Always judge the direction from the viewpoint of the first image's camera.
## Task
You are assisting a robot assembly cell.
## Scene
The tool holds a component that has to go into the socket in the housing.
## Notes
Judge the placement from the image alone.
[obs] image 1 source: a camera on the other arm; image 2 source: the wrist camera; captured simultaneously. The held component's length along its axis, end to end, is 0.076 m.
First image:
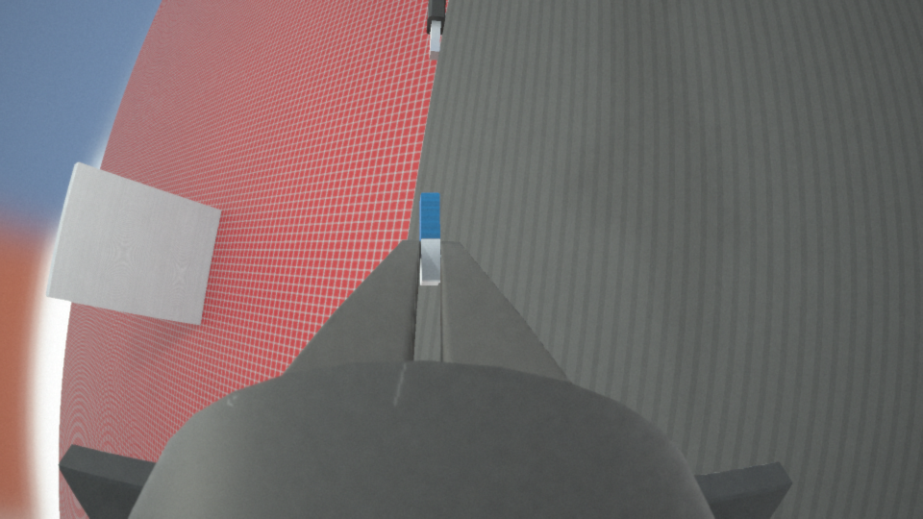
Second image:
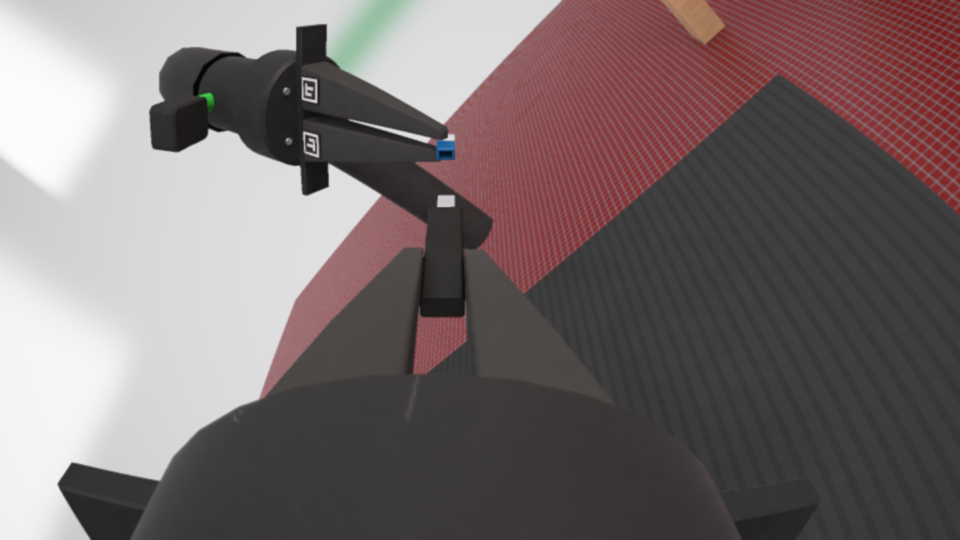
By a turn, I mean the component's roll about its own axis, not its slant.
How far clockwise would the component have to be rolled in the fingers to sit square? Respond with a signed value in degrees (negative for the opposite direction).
-3
